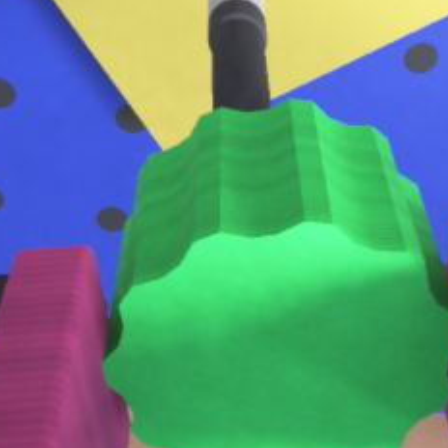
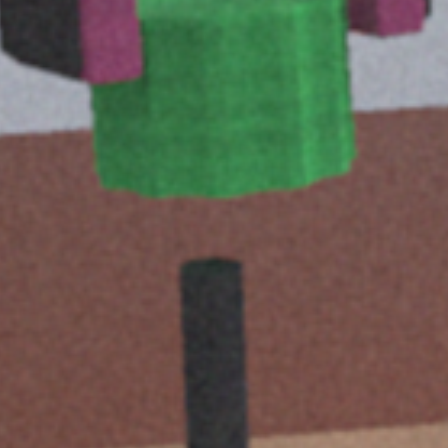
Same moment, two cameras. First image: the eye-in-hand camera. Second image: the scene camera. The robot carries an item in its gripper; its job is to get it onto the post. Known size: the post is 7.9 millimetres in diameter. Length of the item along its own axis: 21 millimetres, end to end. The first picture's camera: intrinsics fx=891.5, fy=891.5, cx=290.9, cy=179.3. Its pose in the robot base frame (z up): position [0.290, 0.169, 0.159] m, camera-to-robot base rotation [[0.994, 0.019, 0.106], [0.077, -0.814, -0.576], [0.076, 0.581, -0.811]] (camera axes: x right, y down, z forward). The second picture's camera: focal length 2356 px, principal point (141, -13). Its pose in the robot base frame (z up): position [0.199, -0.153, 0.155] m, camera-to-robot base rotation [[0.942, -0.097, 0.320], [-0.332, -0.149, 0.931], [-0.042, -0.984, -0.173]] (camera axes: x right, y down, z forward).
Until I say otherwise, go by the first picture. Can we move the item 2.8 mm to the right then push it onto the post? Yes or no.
No. That move goes the wrong way. Tilt the item's rear end 3° away from the viewer, pivoting on its leading end. Shift the item 2.8 mm to the left. Then push it straight on.

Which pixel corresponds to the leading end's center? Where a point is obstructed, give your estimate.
(274, 229)

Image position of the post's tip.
(245, 172)

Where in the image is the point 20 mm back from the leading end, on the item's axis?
(284, 360)

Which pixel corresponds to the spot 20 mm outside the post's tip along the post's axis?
(252, 286)

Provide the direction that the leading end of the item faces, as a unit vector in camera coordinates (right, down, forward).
[-0.06, -0.54, 0.84]

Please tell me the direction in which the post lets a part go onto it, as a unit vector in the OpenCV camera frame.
[-0.08, -0.58, 0.81]

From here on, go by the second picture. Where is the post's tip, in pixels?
(210, 266)

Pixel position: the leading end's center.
(225, 167)

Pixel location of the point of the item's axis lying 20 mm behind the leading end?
(213, 5)

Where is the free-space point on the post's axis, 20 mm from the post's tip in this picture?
(204, 105)

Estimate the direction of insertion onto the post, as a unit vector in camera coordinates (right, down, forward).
[0.04, 0.98, 0.17]

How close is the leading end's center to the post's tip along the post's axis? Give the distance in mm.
11.8 mm

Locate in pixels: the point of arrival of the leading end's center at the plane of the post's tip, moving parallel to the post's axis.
(228, 261)

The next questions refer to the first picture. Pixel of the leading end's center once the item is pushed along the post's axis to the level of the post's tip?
(268, 167)

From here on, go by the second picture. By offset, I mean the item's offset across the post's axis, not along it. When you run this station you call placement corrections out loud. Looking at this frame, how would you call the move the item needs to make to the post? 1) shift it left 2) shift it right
1
